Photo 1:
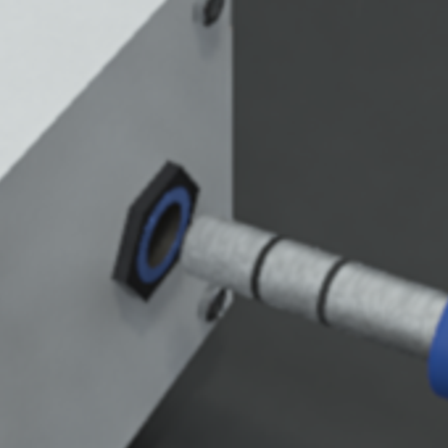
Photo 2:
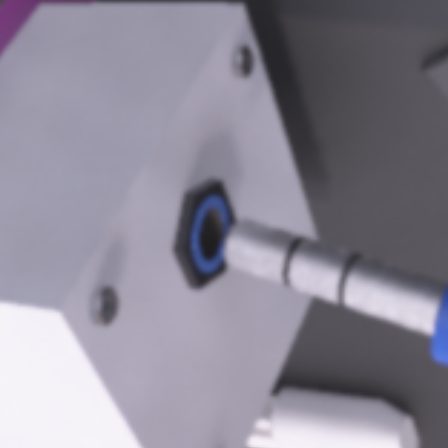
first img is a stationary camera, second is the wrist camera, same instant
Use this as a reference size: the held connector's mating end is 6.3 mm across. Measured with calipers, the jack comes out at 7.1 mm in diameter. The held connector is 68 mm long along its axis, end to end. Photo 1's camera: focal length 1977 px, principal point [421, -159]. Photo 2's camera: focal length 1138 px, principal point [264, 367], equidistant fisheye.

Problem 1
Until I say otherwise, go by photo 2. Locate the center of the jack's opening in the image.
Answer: [211, 234]

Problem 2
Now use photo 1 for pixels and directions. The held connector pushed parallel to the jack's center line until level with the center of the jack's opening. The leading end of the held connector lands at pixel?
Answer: [164, 230]

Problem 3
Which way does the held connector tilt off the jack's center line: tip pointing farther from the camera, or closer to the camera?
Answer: Farther

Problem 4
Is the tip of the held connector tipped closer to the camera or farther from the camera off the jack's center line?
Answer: Farther

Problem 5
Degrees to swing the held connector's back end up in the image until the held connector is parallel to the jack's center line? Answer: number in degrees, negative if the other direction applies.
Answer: -1

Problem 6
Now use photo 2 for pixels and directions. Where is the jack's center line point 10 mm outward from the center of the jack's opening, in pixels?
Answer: [282, 242]

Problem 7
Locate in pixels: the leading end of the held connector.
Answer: [232, 240]

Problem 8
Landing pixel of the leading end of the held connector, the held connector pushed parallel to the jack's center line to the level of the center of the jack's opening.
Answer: [209, 237]

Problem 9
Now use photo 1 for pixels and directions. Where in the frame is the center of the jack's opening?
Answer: [164, 234]

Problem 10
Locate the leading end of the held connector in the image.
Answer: [193, 241]

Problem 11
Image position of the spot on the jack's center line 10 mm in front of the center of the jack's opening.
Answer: [252, 269]

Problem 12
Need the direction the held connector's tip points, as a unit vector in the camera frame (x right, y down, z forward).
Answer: [-0.86, -0.19, 0.47]

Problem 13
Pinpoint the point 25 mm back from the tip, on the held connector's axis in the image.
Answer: [412, 319]

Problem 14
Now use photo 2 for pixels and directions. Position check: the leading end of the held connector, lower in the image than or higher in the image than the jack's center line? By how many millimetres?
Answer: Lower, 0.4 mm

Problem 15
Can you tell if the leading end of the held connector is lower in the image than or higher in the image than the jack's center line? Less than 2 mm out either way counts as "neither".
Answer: neither
